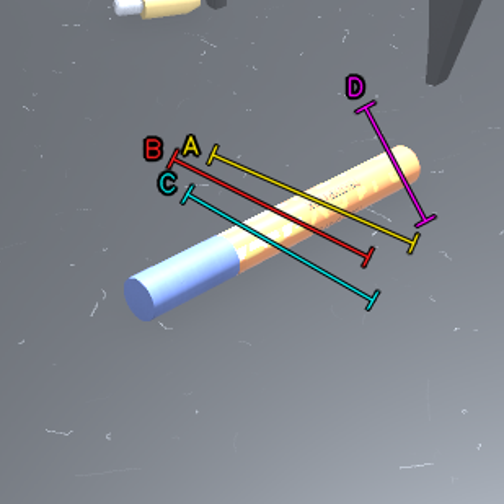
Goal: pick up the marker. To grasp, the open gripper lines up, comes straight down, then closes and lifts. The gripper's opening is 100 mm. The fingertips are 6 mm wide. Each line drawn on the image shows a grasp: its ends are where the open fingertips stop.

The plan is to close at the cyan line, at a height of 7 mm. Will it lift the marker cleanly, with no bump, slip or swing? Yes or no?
Yes
